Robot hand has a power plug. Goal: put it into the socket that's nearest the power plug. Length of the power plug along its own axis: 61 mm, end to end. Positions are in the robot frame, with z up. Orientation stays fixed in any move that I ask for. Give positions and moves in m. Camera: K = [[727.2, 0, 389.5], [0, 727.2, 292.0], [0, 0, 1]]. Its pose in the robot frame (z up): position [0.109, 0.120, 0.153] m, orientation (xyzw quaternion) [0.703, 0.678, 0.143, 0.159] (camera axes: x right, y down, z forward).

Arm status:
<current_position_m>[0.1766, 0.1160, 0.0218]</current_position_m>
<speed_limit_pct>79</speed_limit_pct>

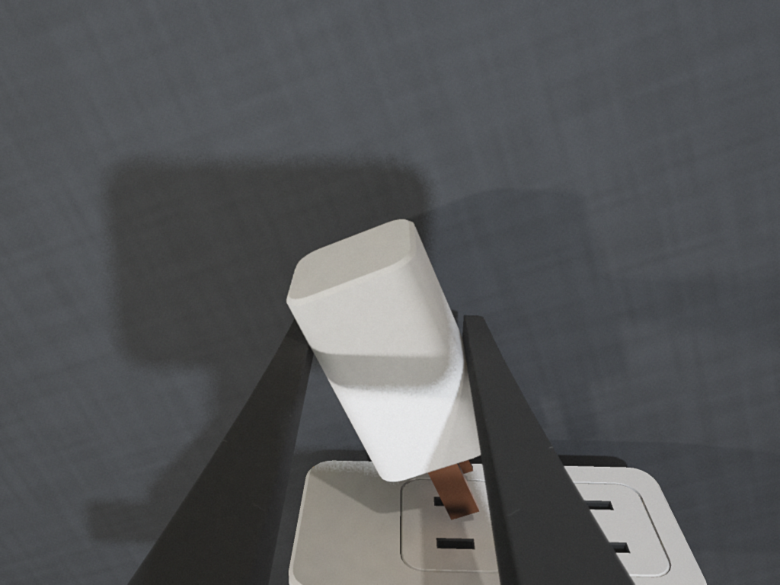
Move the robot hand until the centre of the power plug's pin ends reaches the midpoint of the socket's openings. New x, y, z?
[0.1796, 0.1135, 0.0272]

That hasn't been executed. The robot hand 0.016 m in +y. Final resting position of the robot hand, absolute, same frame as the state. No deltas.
[0.1766, 0.1320, 0.0218]
